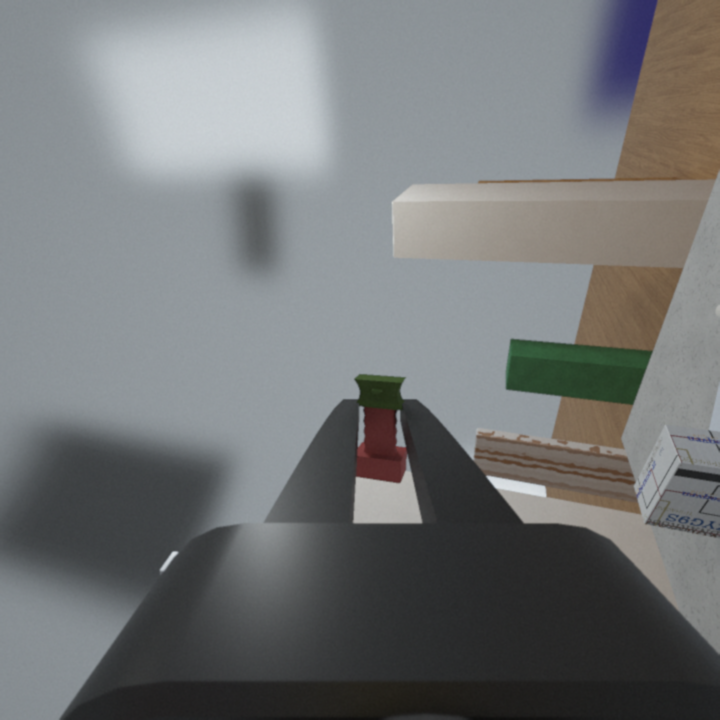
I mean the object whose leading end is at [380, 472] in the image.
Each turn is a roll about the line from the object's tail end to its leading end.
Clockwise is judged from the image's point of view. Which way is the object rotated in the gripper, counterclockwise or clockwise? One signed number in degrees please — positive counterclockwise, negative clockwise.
-17
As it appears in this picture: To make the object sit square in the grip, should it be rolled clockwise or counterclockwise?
counterclockwise
